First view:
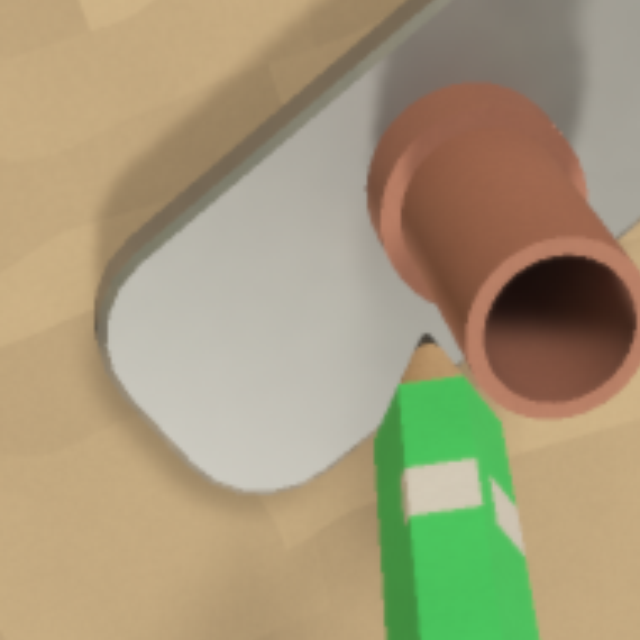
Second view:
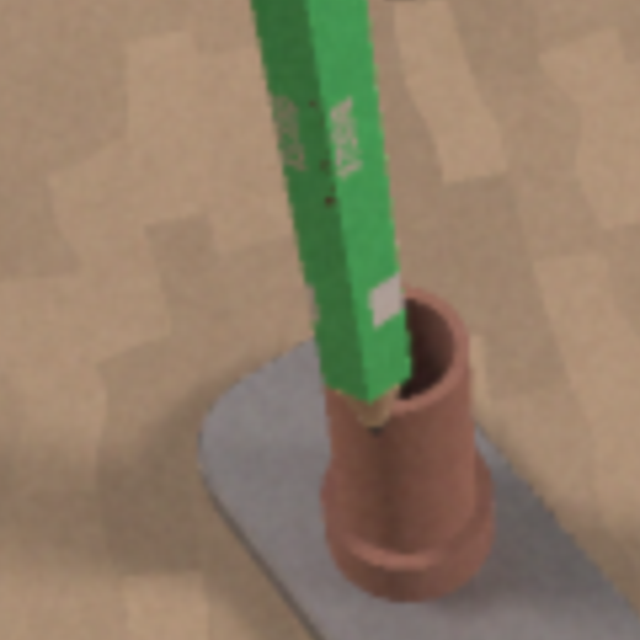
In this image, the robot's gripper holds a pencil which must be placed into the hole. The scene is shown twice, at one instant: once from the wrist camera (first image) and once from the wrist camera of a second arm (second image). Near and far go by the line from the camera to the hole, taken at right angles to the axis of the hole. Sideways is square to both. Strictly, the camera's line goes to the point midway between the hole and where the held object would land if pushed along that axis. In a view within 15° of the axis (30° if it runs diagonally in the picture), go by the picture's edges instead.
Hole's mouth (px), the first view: (560, 330)
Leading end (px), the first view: (426, 339)
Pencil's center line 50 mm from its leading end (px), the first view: (459, 618)
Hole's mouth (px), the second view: (394, 348)
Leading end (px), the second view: (376, 431)
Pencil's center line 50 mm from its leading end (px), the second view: (343, 215)
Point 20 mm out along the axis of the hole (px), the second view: (385, 244)
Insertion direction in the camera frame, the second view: [0.04, 0.64, 0.77]
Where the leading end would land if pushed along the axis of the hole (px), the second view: (378, 444)
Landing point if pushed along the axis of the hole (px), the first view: (420, 328)
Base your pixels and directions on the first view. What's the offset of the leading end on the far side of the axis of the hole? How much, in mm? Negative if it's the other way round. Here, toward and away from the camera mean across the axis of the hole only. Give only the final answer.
-7.1
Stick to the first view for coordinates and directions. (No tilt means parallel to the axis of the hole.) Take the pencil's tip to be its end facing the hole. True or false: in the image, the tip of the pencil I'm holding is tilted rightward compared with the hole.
True
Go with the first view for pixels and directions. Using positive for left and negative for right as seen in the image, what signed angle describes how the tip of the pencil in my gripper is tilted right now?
-7.2°
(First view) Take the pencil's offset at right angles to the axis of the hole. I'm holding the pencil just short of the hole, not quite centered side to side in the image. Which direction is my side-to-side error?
Leftward.
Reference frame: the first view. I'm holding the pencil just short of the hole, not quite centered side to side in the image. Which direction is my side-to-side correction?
Rightward.
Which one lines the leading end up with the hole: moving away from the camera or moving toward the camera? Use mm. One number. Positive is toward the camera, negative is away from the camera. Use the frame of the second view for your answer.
-12.2
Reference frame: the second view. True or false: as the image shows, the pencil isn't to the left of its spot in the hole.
False
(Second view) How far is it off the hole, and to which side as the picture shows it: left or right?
2.8 mm to the left
